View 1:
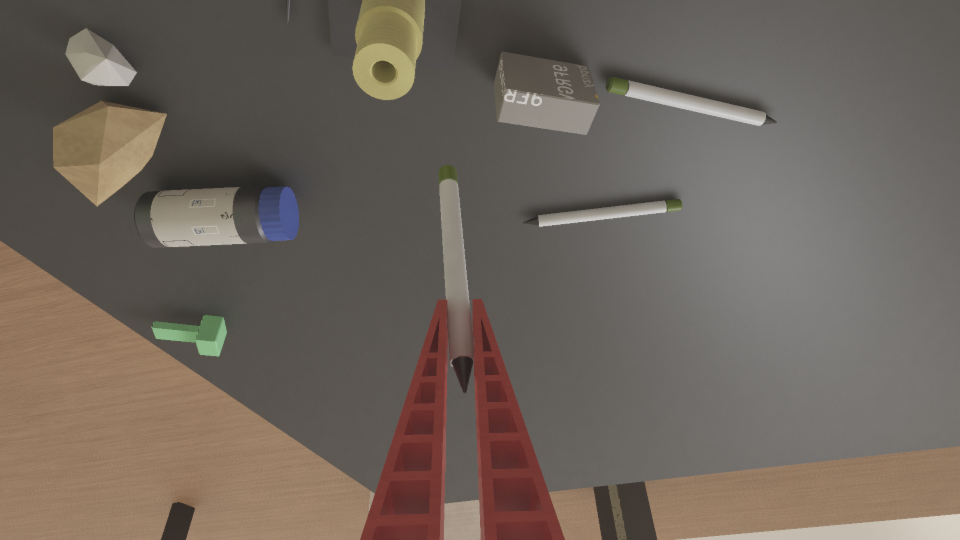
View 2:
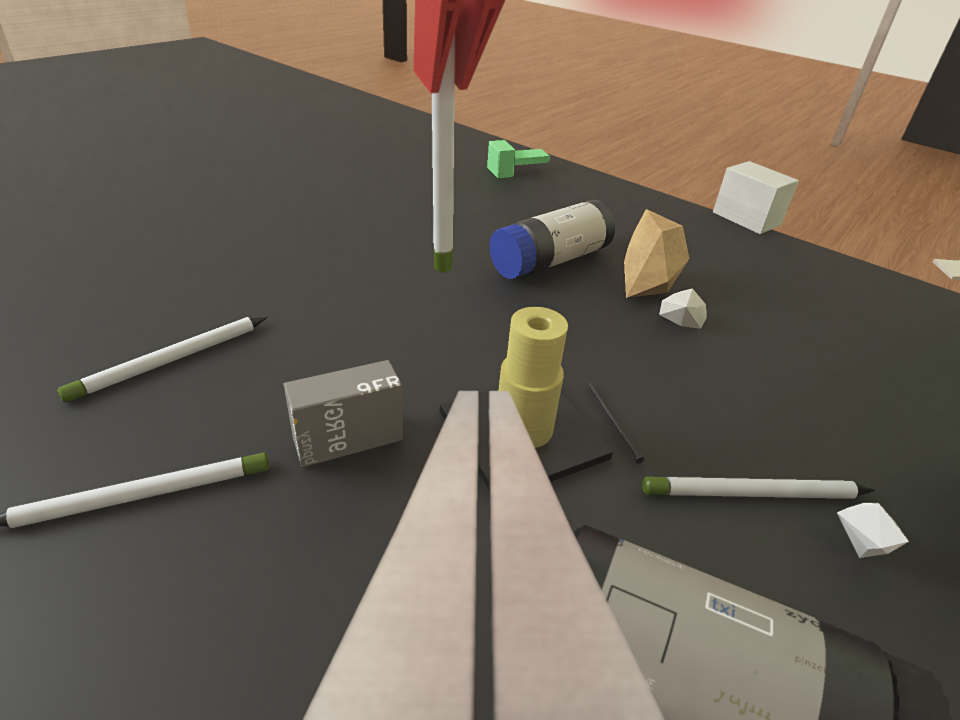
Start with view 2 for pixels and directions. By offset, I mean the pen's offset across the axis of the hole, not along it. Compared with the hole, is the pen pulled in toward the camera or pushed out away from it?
Pushed out
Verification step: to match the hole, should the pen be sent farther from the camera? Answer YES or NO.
NO
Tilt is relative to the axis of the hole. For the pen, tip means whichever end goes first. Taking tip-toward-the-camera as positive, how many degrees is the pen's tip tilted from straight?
-3.9 degrees
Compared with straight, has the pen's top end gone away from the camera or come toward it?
Toward
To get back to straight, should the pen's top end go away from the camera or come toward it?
Away
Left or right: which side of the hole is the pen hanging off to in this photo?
left
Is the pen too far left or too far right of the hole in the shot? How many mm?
Left, 41.3 mm
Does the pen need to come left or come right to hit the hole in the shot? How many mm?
Right, 41.3 mm
